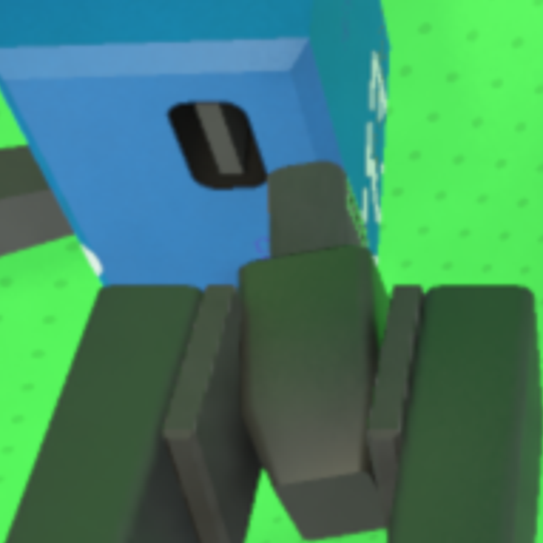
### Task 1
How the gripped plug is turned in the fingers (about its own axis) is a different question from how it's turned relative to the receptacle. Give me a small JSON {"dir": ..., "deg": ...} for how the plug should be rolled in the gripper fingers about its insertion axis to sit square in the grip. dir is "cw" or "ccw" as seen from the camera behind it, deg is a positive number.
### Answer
{"dir": "cw", "deg": 4}
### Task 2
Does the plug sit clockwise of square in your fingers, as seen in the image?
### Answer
No
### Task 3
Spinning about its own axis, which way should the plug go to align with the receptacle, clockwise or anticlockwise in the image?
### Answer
It should go clockwise.
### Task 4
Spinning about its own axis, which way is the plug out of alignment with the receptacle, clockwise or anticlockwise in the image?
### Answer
It's out anticlockwise.
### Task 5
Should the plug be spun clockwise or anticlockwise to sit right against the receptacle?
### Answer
clockwise
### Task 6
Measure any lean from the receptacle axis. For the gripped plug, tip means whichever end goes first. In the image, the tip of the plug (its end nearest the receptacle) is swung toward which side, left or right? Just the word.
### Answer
left
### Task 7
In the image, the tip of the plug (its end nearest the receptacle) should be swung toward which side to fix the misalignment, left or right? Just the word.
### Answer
right
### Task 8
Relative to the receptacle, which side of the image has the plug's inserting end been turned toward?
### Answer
Left
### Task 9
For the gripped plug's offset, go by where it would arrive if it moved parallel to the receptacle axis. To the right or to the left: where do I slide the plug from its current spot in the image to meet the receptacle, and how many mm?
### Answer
To the left, 9.1 mm
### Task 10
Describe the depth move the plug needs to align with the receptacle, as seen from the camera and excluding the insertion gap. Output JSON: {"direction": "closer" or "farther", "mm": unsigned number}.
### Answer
{"direction": "farther", "mm": 5.5}
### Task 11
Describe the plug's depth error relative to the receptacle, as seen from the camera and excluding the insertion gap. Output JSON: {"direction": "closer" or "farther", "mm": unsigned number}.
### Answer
{"direction": "closer", "mm": 5.5}
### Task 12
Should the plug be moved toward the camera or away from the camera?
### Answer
away from the camera
